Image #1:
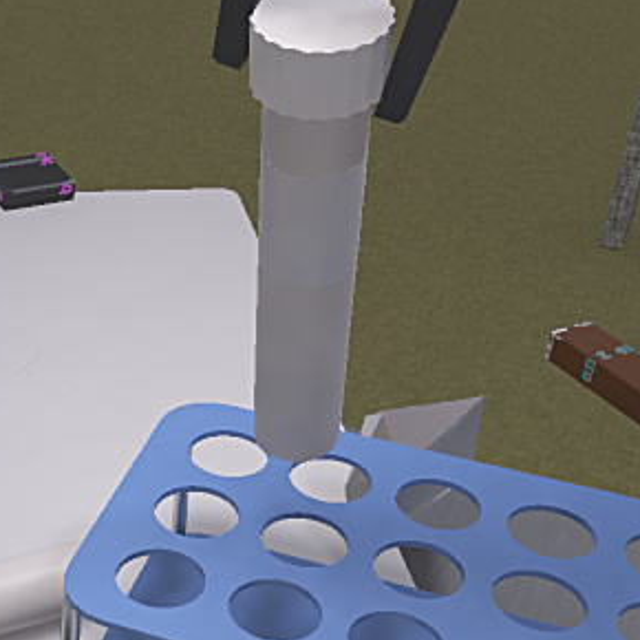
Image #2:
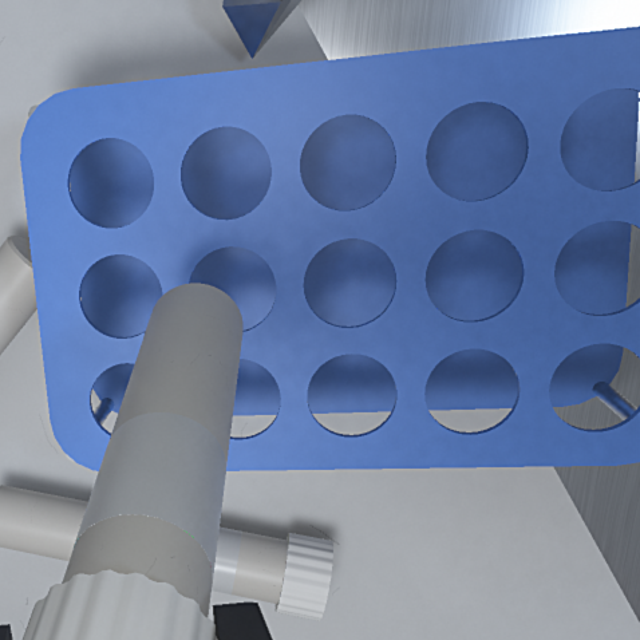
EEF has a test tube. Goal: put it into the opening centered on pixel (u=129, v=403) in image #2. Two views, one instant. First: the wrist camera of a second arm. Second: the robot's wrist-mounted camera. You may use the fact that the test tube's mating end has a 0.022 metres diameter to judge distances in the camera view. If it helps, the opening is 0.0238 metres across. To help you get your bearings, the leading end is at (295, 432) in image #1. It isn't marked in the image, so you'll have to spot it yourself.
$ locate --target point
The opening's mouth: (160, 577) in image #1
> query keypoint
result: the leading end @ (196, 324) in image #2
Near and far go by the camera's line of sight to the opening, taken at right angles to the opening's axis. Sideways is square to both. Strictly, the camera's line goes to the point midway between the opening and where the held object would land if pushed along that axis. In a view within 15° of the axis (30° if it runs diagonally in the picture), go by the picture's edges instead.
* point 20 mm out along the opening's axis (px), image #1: (165, 518)
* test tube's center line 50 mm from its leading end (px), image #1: (305, 285)
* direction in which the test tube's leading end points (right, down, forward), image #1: [0.10, 0.68, 0.73]
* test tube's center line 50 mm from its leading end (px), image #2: (171, 438)
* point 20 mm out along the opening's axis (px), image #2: (116, 424)
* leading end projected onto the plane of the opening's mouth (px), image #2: (210, 298)
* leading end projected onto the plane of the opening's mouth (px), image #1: (281, 537)

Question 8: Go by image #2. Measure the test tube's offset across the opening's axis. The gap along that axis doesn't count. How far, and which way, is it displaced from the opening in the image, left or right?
5 mm right

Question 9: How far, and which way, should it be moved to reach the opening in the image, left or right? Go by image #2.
5 mm left

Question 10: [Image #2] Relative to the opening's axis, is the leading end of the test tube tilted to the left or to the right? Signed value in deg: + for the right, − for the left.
-7

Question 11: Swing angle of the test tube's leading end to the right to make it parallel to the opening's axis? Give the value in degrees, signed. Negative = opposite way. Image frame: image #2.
+7

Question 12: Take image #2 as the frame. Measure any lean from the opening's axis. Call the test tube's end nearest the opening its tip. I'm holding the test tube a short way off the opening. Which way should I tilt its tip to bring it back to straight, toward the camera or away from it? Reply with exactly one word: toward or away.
away

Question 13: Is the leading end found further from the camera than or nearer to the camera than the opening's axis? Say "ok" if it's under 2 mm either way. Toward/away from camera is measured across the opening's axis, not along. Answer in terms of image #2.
nearer

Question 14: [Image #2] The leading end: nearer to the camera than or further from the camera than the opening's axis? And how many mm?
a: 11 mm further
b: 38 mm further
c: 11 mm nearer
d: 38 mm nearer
d
